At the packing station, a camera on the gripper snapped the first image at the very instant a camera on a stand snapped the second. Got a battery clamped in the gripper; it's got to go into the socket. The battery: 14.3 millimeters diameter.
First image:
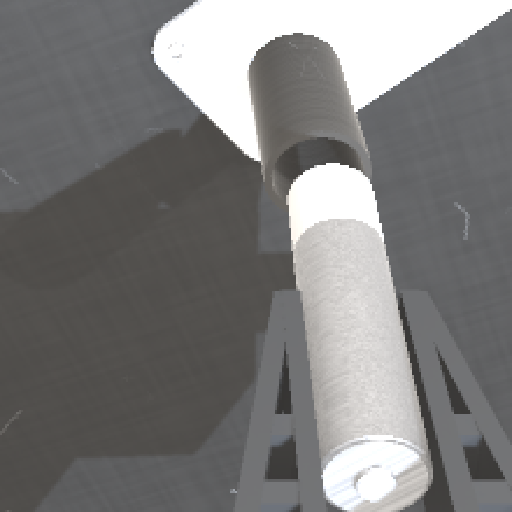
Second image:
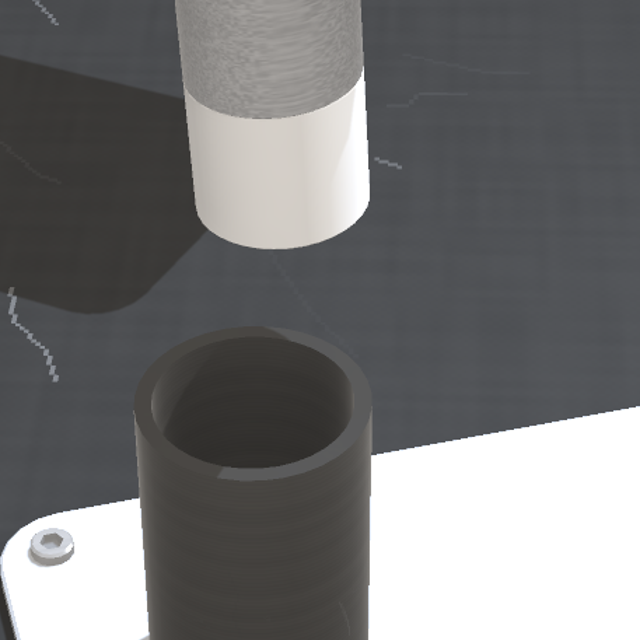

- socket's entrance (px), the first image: [317, 175]
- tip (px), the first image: [330, 196]
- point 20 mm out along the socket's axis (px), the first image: [336, 255]
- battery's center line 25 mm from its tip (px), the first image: [349, 316]
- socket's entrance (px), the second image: [252, 400]
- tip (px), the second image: [282, 201]
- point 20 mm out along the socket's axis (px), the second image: [247, 207]
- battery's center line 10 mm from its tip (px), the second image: [275, 98]
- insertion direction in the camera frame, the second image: [0.07, 0.76, 0.65]
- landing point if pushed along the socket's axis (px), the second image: [284, 343]
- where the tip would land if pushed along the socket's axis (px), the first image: [316, 139]
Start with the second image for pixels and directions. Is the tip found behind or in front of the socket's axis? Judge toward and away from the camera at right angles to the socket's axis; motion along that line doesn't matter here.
behind
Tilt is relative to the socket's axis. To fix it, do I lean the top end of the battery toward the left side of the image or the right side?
Right side
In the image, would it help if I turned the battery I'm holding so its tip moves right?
No
